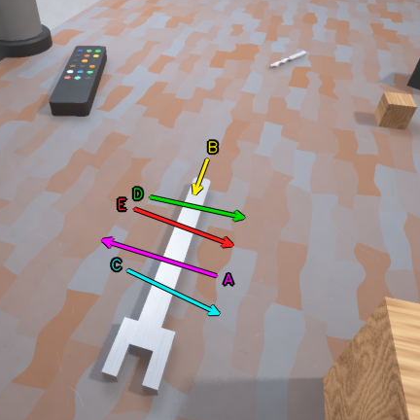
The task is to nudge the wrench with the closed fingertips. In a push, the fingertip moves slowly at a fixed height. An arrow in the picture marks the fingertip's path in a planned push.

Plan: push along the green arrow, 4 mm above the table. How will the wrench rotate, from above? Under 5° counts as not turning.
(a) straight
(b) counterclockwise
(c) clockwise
c
